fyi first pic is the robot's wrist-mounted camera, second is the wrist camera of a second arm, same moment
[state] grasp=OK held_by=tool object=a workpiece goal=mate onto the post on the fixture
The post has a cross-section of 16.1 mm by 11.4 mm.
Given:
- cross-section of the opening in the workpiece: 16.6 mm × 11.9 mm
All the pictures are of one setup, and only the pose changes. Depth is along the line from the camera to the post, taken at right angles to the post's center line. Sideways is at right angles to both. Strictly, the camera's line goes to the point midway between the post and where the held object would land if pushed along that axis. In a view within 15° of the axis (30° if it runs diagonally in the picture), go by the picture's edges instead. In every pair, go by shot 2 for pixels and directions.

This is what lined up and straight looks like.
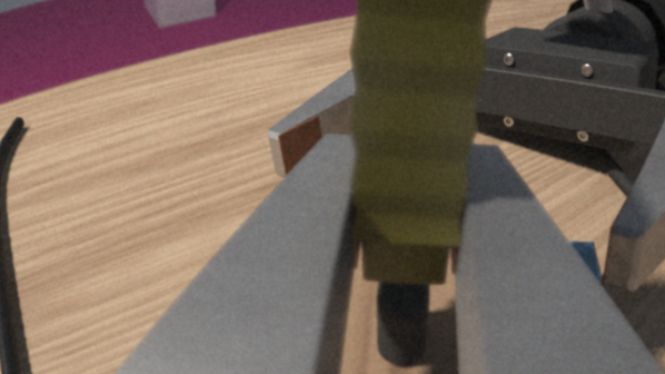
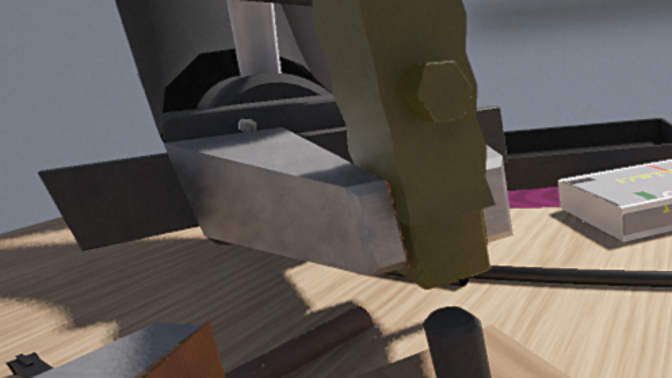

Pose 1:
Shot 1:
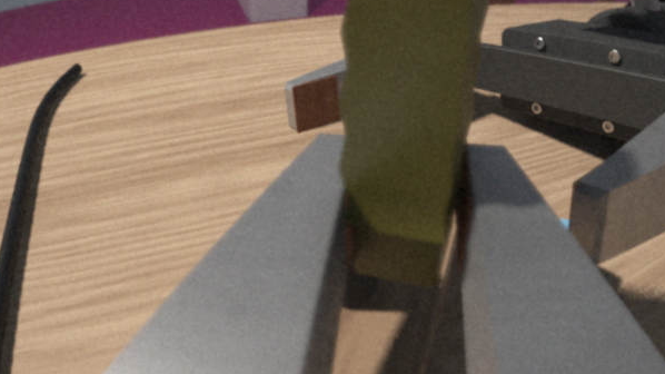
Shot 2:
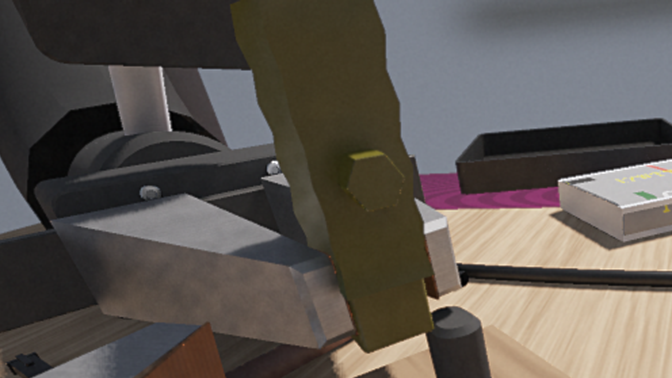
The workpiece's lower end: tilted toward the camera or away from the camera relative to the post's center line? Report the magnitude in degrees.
away, 2.4°
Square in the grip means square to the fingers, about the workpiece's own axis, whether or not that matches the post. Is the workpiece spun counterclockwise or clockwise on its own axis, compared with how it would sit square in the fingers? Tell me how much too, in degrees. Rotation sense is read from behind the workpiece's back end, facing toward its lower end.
clockwise, 11.3°

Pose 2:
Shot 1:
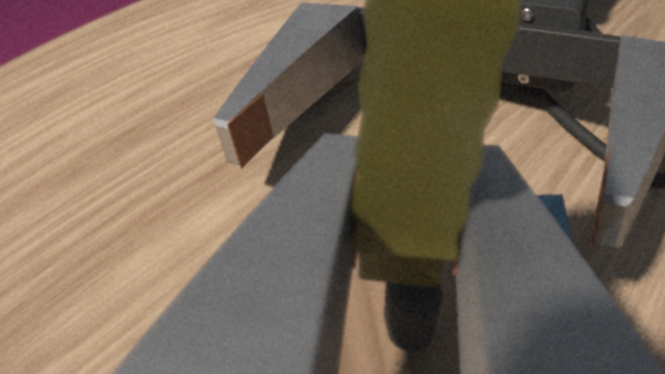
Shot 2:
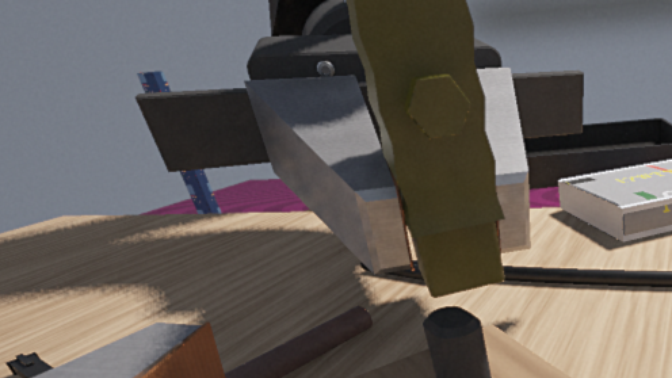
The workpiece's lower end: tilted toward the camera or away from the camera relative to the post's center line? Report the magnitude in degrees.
away, 1.2°
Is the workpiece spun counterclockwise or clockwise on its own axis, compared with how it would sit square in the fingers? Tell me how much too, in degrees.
clockwise, 0.1°

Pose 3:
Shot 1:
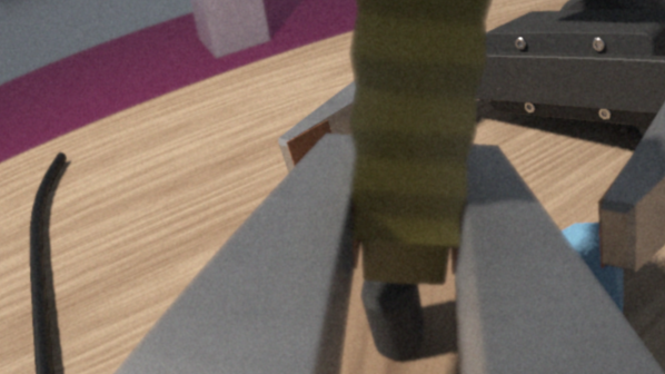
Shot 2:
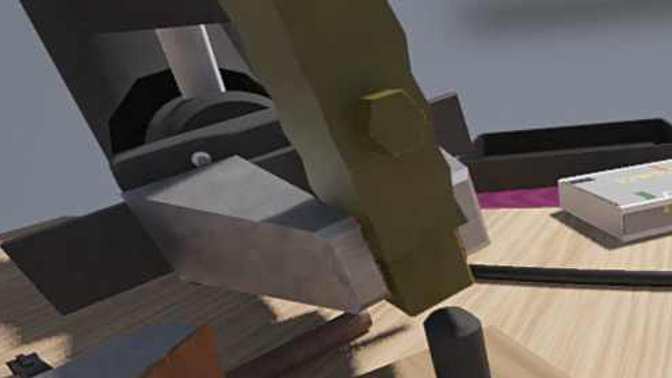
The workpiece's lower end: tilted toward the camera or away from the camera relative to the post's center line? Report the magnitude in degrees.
away, 3.0°
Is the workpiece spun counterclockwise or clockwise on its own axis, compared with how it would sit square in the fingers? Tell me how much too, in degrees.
0.0°

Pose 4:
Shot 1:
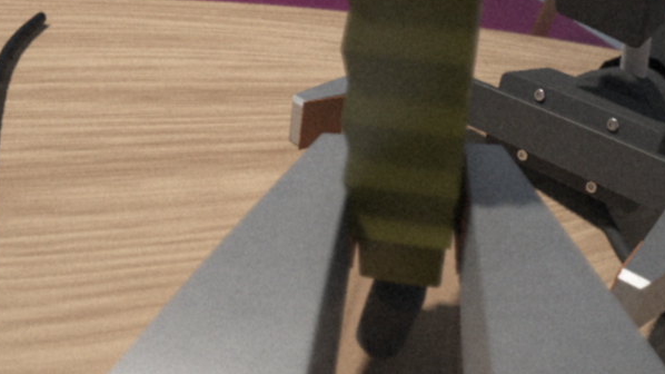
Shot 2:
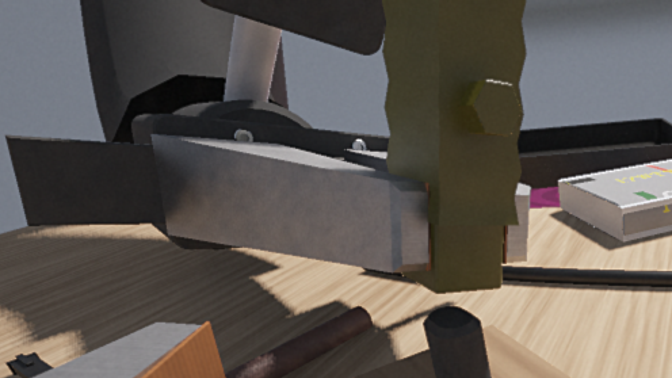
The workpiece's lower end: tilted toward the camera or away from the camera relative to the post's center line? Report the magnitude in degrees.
toward, 7.9°
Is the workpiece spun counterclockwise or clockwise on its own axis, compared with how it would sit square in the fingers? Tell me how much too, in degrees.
clockwise, 7.0°
